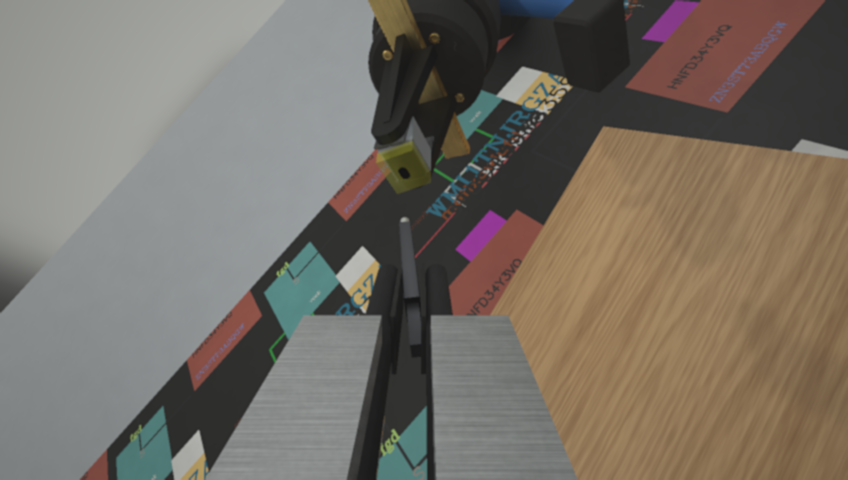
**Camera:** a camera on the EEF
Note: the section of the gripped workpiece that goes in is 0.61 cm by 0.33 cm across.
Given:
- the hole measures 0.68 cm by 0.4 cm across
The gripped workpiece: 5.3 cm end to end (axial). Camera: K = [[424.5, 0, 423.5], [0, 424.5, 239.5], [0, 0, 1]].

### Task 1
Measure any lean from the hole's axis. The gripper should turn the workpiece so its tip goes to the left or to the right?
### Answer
So the tip goes to the right.

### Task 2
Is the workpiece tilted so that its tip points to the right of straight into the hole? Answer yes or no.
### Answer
no

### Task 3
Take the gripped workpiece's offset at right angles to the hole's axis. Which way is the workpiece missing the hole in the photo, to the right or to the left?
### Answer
It's missing it to the right.

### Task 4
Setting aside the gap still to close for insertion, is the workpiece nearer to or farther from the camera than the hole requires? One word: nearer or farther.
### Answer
farther

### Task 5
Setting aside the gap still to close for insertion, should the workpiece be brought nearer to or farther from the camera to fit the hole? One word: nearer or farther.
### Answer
nearer

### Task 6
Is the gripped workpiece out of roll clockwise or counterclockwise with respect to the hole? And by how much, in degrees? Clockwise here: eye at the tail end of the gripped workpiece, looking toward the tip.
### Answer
Clockwise, 22°
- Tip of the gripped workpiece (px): (405, 222)
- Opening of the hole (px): (404, 173)
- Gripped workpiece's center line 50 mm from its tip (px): (416, 342)
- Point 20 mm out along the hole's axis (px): (402, 208)
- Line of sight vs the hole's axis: 42°
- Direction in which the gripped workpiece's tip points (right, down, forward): [-0.10, -0.77, 0.63]
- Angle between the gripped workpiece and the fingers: 34°
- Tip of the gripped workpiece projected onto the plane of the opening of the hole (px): (406, 179)
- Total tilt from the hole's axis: 6°
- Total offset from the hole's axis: 3.3 mm
